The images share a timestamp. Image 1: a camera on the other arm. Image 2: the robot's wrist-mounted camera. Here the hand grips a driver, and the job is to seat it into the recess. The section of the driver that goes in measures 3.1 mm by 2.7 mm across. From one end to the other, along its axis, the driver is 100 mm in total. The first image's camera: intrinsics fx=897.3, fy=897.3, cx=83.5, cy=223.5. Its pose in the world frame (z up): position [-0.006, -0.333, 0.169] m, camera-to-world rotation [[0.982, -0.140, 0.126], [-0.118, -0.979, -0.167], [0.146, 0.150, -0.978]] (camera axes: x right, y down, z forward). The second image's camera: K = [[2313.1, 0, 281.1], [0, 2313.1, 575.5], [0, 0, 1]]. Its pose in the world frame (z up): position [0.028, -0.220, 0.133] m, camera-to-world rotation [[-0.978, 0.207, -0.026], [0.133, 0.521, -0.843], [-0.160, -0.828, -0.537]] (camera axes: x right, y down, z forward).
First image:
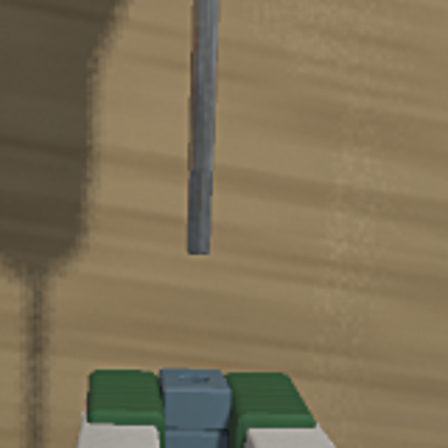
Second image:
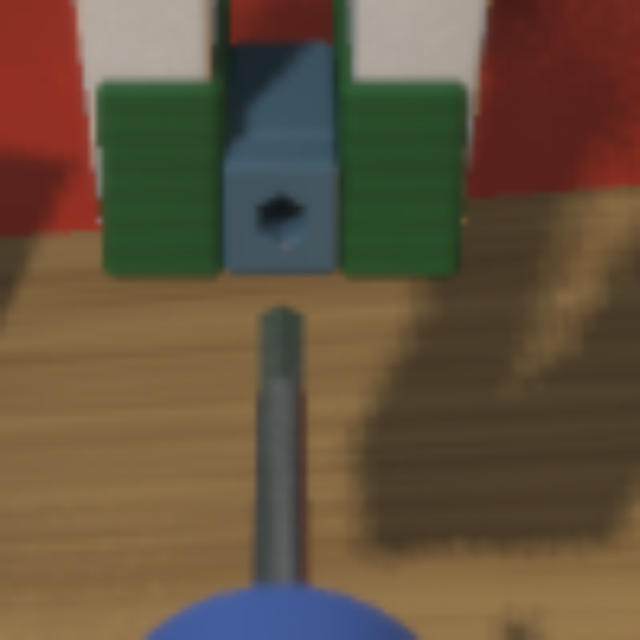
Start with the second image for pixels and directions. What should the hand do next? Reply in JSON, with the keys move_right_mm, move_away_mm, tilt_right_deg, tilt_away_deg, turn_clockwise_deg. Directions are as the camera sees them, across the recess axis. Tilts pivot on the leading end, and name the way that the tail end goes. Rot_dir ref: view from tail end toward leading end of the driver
{"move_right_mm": 0.0, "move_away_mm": 0.0, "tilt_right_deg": 0, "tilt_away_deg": 0, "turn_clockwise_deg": 0}
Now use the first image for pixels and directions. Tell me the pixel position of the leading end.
(197, 253)
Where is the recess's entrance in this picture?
(193, 378)
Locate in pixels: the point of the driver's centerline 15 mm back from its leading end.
(202, 128)
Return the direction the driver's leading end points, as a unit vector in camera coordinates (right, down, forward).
[-0.02, 0.99, 0.13]
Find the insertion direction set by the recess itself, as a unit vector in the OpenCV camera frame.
[-0.02, 0.99, 0.13]
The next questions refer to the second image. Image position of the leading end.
(281, 324)
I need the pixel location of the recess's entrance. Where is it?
(281, 221)
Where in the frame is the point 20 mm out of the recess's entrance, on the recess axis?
(281, 357)
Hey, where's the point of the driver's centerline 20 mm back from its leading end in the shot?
(281, 485)
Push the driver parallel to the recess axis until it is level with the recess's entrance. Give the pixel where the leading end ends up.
(281, 221)
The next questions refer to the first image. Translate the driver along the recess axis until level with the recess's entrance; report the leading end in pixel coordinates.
(193, 378)
